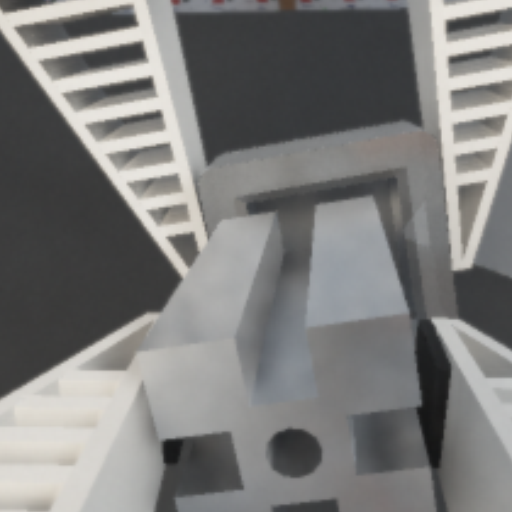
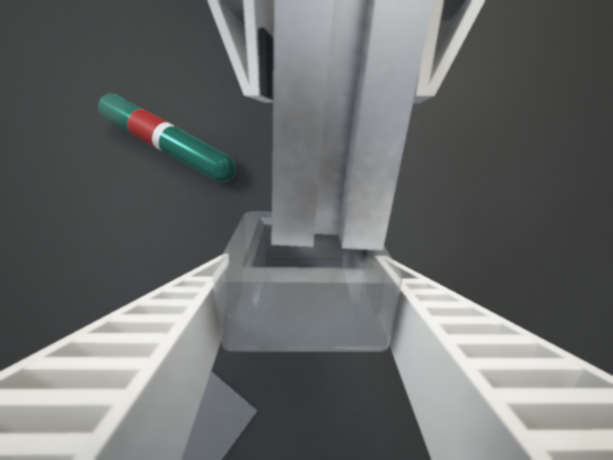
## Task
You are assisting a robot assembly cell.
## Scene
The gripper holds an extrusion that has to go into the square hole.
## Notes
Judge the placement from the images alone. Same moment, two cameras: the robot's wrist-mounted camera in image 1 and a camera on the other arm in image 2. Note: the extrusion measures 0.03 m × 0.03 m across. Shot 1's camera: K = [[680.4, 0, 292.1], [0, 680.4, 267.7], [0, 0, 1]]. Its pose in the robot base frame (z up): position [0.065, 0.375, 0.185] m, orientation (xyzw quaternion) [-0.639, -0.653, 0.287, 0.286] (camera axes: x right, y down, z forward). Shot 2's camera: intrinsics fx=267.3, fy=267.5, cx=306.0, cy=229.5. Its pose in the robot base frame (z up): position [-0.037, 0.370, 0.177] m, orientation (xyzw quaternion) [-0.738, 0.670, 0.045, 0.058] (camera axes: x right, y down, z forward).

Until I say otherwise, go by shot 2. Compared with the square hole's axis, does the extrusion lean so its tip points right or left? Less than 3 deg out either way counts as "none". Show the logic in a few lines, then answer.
Tip at [323, 225]
50 mm back along its center line: [341, 36]
If it were straight, that would be at [334, 36]
The difference has a component of 7.8 px right
At about 4.13 px/mm, that's 7.8 / 4.13 = 1.9 mm
Its tail end leans asin(1.9 / 50) = 2° that way, so its tip points left
So: none

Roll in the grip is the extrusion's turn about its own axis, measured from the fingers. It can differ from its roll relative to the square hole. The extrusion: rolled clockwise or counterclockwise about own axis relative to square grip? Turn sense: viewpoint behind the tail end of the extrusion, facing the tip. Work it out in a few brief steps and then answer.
Across its tip, its midline runs from [276, 222] to [369, 227]
Square in the fingers, that would run from [278, 219] to [371, 231]
So it's rolled about 11° counterclockwise
So: counterclockwise

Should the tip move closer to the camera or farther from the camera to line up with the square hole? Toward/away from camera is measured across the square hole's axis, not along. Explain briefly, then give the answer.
Shot 2: tip at [323, 225], square hole at [306, 238]
Shot 1: tip at [308, 280], square hole at [333, 265]
Let g be the gap along the axis, d the offset away from shot 2's camera, and s the offset to the right in shot 2
s ≈ 5.2 mm
In shot 2 it looks 4.3 mm out along the axis: 0.9 g + 0.44 d - 0.01 s = 4.3
In shot 1 it looks 2.3 mm out along the axis: 0.29 g + 0.96 d - 0.05 s = 2.3
Solving: g = 4.1 mm, d = 1.4 mm
So: closer

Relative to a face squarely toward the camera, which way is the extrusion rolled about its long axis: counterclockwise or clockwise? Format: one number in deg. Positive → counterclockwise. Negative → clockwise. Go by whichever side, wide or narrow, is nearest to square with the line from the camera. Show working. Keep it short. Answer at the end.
Across its tip, its midline runs from [276, 222] to [369, 227]
Square to the camera, that would run from [277, 220] to [370, 230]
So it's rolled about 6° counterclockwise
So: 6
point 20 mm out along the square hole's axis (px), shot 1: [338, 297]
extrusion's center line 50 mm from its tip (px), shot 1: [298, 401]
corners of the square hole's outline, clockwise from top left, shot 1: [245, 205], [397, 178], [417, 322], [273, 345]
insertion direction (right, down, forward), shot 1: [0.01, -0.29, 0.96]
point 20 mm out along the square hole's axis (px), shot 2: [308, 176]
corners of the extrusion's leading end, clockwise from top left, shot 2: [279, 207], [360, 211], [382, 250], [271, 244]
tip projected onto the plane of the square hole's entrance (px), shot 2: [322, 237]
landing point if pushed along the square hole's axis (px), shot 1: [308, 274]

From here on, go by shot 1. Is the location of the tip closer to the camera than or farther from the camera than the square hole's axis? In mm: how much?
farther, 1.5 mm

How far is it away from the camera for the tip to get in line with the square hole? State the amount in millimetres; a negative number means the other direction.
-1.5

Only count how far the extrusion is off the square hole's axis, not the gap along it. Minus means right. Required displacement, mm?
-5.2 mm

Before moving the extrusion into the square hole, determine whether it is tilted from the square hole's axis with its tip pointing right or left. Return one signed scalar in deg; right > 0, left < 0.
2

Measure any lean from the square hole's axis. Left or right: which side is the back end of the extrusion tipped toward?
Left
